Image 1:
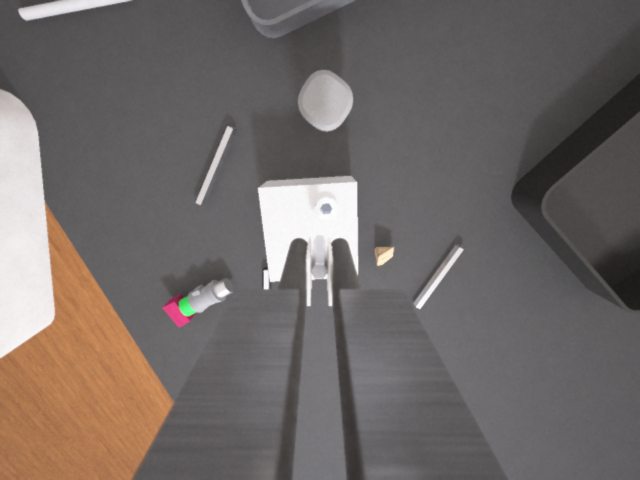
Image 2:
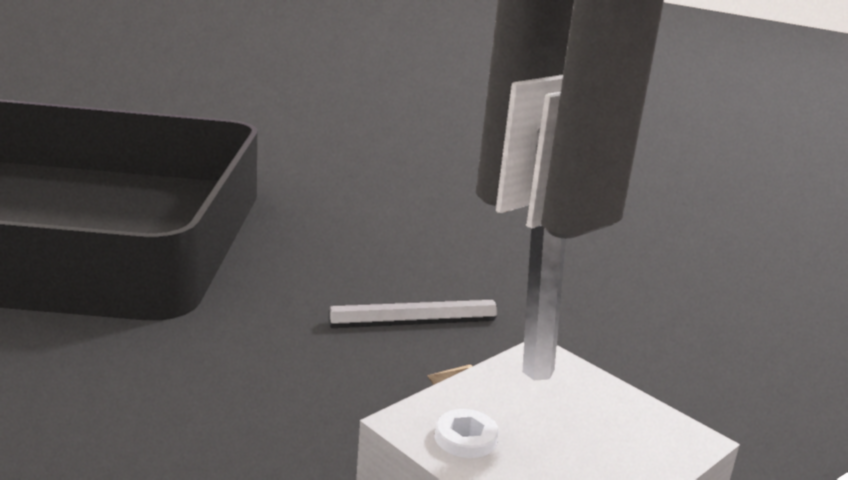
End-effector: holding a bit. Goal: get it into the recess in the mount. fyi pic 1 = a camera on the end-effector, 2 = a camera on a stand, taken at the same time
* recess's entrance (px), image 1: (326, 208)
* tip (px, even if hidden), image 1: (319, 240)
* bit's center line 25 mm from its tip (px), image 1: (319, 249)
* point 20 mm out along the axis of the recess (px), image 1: (327, 216)
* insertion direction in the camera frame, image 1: [0.01, -0.35, 0.94]
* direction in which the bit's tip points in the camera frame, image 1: [0.01, -0.23, 0.97]
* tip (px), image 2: (538, 372)
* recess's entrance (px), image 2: (467, 426)
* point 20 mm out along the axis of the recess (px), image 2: (476, 354)
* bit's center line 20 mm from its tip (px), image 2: (543, 303)
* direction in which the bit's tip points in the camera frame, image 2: [0.00, 0.88, 0.48]
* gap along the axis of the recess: 11.2 mm
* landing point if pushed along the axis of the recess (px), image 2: (532, 410)
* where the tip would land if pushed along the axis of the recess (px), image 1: (319, 234)
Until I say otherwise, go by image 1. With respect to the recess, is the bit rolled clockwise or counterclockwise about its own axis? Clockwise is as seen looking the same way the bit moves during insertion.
clockwise
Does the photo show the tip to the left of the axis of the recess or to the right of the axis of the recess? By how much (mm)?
5.2 mm left
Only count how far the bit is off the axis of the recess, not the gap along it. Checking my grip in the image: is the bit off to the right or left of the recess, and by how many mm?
Left, 5.2 mm
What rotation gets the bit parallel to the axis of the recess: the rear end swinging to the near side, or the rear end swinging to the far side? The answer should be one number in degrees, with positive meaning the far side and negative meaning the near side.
7
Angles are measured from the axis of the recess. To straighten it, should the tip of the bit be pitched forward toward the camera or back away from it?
The tip should be pitched forward toward the camera.
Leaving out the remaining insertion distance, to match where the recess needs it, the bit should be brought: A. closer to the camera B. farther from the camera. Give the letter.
A
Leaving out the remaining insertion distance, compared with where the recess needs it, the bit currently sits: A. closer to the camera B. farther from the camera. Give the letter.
B
